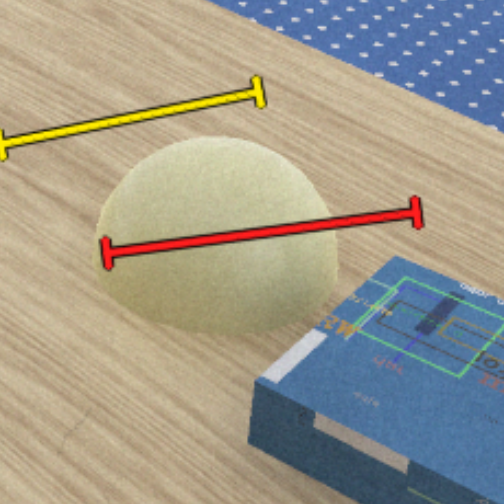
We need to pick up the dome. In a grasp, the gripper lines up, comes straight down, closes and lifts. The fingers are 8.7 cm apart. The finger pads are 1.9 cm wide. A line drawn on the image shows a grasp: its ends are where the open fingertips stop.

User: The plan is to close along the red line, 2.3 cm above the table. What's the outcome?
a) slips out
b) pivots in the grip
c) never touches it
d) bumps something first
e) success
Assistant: a
